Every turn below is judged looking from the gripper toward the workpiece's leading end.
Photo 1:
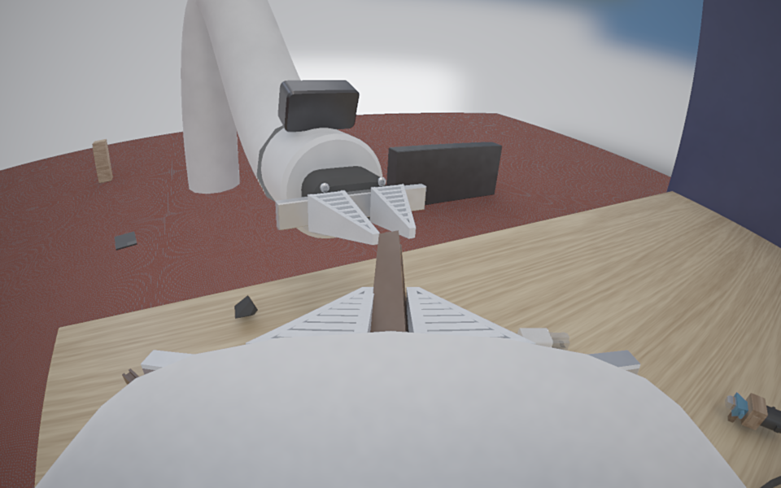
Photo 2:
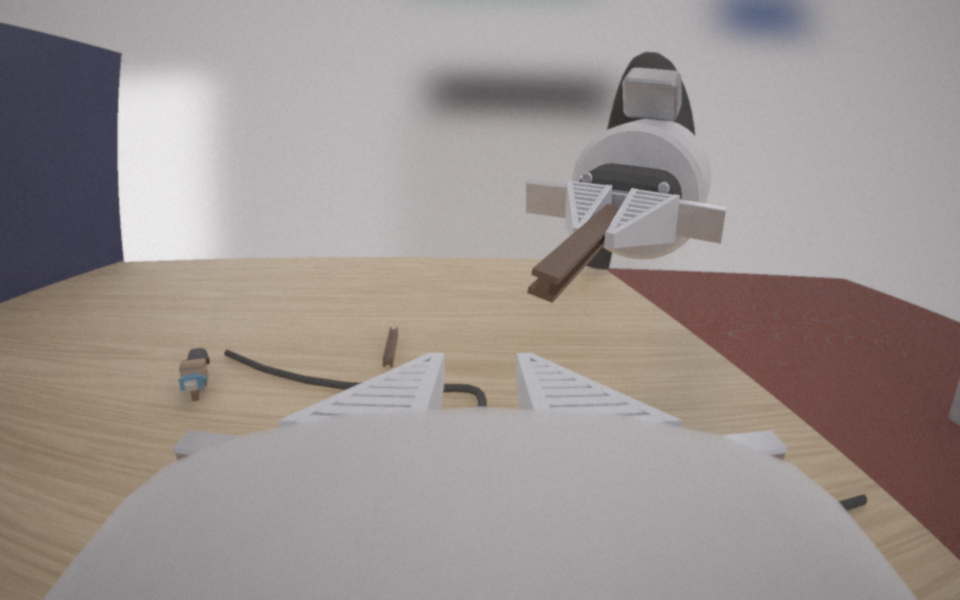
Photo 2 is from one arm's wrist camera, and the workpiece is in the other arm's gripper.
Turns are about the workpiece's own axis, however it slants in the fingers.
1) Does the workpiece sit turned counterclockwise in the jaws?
Yes
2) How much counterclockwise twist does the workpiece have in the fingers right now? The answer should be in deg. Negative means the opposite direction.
+11
